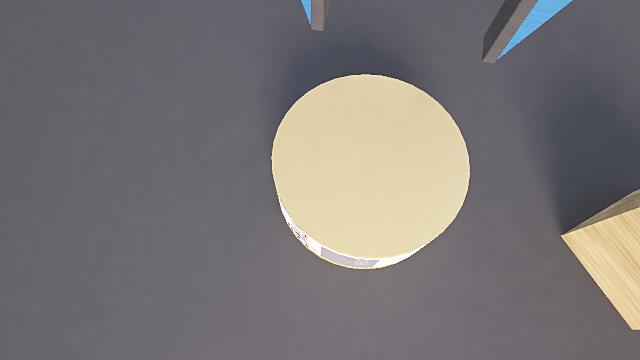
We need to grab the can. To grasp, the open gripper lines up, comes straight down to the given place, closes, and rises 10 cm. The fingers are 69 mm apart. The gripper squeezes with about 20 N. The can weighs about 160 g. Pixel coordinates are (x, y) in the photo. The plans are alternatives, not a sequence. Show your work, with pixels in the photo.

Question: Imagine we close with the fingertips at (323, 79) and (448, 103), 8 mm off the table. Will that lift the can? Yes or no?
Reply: Way in: clear.
Between the pads: nothing. They close 5 mm to the side of it.
Answer: No

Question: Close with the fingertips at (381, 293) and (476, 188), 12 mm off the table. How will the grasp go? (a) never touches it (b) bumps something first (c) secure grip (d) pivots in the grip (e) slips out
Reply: Way in: clear.
The fingers overlap it by 23 mm from their tips.
They meet a corner or a slope.
That's too steep for friction to hold.
Answer: e
